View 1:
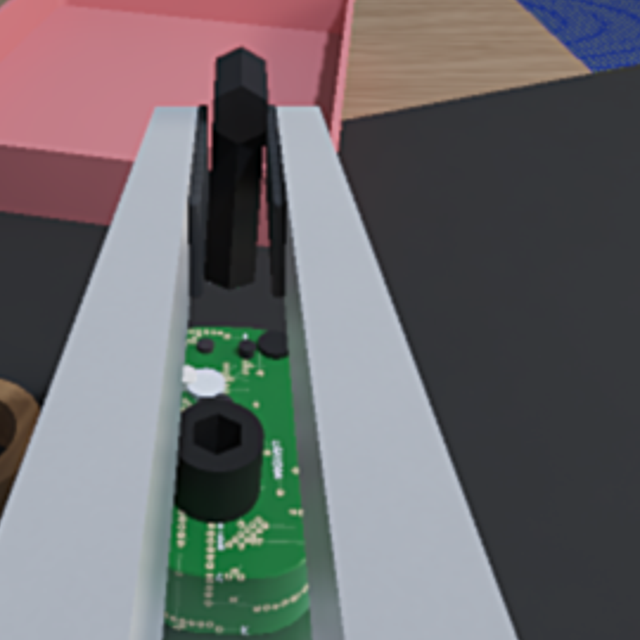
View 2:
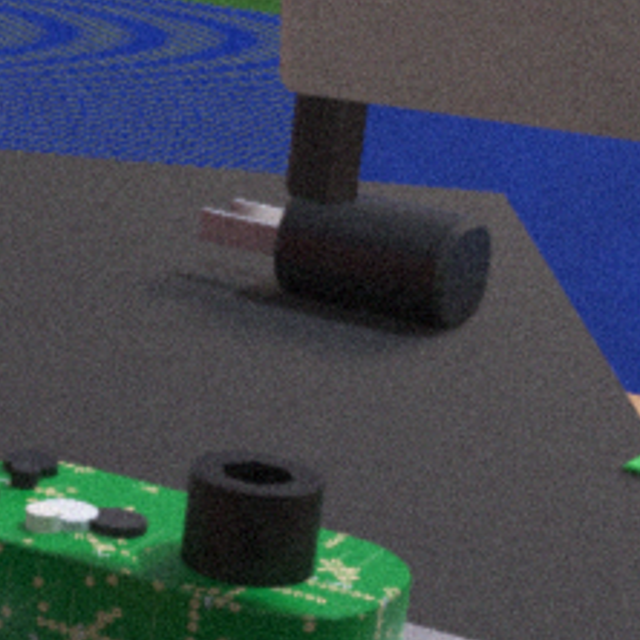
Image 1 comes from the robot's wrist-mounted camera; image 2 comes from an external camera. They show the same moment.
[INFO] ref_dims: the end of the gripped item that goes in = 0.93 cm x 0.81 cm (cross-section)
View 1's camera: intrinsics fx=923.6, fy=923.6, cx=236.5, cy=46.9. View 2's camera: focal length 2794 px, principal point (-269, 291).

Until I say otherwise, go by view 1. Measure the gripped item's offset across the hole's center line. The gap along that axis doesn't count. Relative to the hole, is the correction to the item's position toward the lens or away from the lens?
Away from the lens
